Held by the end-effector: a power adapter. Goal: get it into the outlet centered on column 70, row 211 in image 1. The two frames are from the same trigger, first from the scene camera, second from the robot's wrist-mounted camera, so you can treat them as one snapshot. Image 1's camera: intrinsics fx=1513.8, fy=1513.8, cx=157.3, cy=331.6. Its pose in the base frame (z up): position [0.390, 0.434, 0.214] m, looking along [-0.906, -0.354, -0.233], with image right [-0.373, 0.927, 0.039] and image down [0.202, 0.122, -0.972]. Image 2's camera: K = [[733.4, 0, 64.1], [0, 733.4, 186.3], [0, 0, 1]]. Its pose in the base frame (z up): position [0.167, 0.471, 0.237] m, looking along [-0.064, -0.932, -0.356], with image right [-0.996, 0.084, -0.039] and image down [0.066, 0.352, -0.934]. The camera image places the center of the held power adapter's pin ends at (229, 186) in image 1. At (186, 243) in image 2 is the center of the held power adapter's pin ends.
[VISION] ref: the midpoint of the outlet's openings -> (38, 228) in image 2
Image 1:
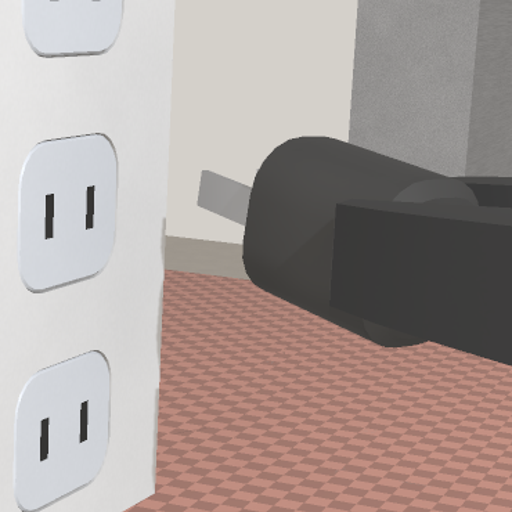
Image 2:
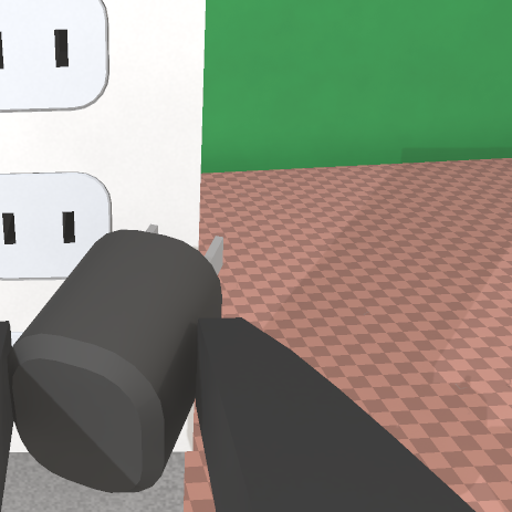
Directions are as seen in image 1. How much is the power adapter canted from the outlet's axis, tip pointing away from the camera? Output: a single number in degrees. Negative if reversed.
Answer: 23
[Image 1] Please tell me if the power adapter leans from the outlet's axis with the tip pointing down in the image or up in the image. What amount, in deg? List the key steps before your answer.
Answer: Tip at (229, 186)
20 mm back along its center line: (303, 216)
If it were straight, that would be at (333, 198)
The difference has a component of 22.1 px down in the image
At about 5.91 px/mm, that's 22.1 / 5.91 = 3.7 mm
Its back end leans asin(3.7 / 20) = 11° that way, so its tip points up in the image
Final answer: Up, 11°
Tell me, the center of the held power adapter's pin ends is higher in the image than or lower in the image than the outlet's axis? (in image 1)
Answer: Higher
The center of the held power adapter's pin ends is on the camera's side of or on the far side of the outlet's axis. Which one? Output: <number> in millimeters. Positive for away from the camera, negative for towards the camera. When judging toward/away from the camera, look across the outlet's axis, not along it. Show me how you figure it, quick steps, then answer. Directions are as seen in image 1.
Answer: Image 1: tip at (229, 186), outlet at (70, 211)
Image 2: tip at (186, 243), outlet at (38, 228)
Let g be the gap along the axis, d the offset away from image 1's camera, and s the offset downward in image 1
s ≈ -7.6 mm
In image 1 it looks 27.4 mm out along the axis: 0.85 g + 0.52 d + 0.01 s = 27.4
In image 2 it looks 28.3 mm across the axis (right is positive): 1.0 d + 0.04 s = 28.3
Solving: g = 14.8 mm, d = 28.6 mm
Final answer: 28.6
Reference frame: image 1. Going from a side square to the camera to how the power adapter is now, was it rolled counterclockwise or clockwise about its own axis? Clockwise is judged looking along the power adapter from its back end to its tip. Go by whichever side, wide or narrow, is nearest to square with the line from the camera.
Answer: Counterclockwise
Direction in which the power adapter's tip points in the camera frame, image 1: [-0.59, -0.32, 0.74]
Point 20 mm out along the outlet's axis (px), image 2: (31, 271)
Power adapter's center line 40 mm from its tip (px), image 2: (104, 380)
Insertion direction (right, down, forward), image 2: [0.04, -0.36, 0.93]
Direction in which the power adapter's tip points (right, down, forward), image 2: [0.44, -0.45, 0.78]
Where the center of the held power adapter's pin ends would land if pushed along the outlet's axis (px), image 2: (178, 213)
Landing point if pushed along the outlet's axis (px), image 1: (156, 178)
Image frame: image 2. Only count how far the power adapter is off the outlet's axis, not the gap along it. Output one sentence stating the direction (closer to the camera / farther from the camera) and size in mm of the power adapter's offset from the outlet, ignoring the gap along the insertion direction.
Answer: The power adapter is 2.0 mm closer to the camera.
